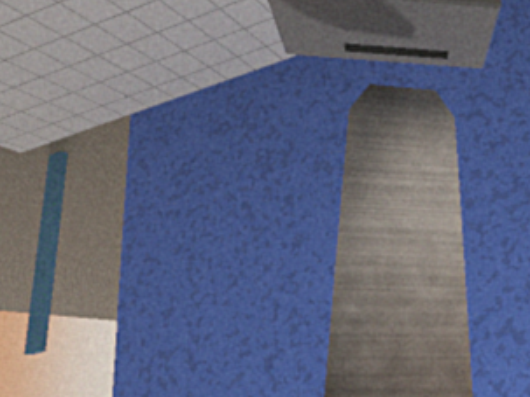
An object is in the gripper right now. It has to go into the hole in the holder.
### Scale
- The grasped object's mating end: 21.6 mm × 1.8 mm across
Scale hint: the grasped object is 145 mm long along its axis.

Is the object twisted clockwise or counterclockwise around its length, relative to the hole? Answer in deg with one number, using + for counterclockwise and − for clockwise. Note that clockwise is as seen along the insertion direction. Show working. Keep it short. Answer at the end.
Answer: Across its leading end, its midline runs from (369, 85) to (435, 91)
Matched to the hole, that would run from (369, 87) to (435, 89)
So it's rolled about 5° clockwise
Final answer: -5

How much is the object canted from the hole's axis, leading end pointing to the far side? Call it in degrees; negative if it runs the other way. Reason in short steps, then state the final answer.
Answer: If it were straight, the object would be seen about 63° from end-on
It's seen about 45° from end-on
Its tail end leans 63 - 45 = 18° to the near side, so its leading end points to the far side
Final answer: 18

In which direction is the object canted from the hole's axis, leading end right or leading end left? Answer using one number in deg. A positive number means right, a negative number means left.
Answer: -2

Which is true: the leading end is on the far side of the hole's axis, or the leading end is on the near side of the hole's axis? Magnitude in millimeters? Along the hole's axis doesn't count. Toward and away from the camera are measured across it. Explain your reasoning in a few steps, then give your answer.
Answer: Leading end at (402, 88), hole at (396, 51)
Gap along the axis ≈ 11.4 mm
Pushed straight in, it lands at (405, 42)
Its miss has a component of 9.3 px to the near side
Scale that way ≈ 2.35 px/mm
Offset = 9.3 / 2.35 = 4.0 mm
Final answer: 4.0 mm to the near side
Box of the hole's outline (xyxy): [343, 42, 448, 59]
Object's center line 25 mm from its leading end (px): (401, 183)
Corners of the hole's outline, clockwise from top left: (343, 42), (448, 50), (447, 59), (344, 51)
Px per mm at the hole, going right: 4.4
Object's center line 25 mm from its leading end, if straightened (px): (395, 200)
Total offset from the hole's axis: 4.4 mm
